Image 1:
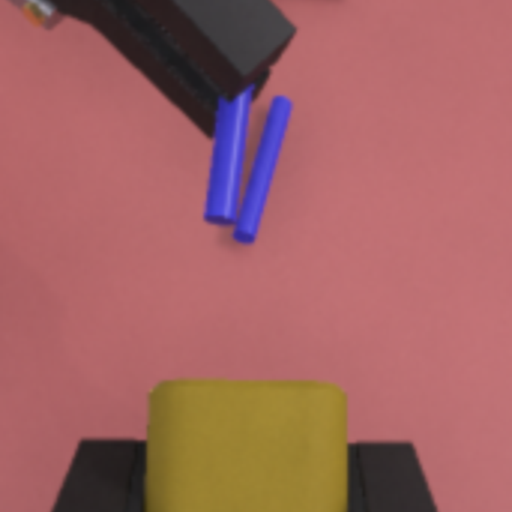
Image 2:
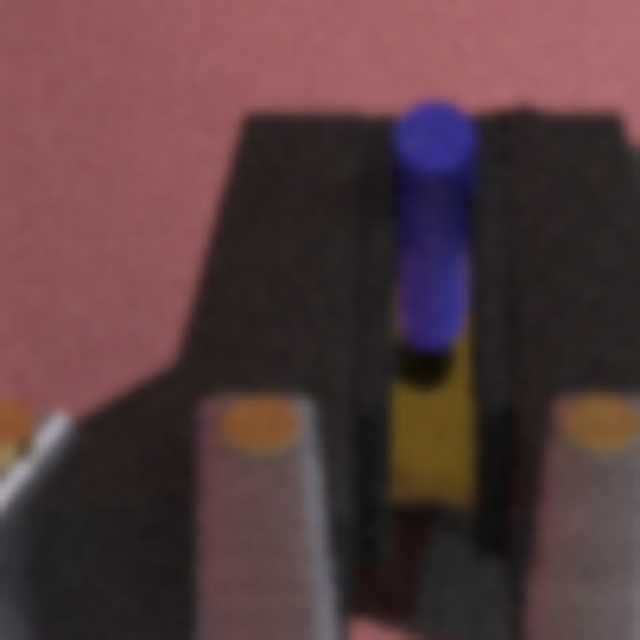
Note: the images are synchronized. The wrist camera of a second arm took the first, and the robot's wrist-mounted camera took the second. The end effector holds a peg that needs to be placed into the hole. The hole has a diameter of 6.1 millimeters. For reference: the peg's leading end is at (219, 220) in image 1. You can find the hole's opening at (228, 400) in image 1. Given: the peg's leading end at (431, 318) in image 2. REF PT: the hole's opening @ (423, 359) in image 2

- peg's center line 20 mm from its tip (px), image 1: (234, 108)
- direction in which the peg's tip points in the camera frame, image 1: [-0.11, 0.97, -0.22]
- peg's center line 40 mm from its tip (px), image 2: (435, 137)
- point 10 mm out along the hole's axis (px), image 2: (424, 338)
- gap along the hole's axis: 30 mm
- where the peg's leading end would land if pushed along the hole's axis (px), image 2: (430, 382)
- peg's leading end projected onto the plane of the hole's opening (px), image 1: (216, 398)
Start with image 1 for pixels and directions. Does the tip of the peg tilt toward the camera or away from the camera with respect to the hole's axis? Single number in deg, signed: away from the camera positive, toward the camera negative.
-1.2
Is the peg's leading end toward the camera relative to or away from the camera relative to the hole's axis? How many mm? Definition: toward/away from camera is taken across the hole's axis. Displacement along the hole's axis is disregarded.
toward, 1 mm
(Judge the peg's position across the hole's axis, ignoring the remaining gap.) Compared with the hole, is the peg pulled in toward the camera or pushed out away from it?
Pulled in
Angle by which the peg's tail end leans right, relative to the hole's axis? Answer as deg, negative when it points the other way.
6.0
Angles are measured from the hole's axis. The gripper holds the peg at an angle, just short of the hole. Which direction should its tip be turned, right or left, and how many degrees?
Right, 6.0 degrees
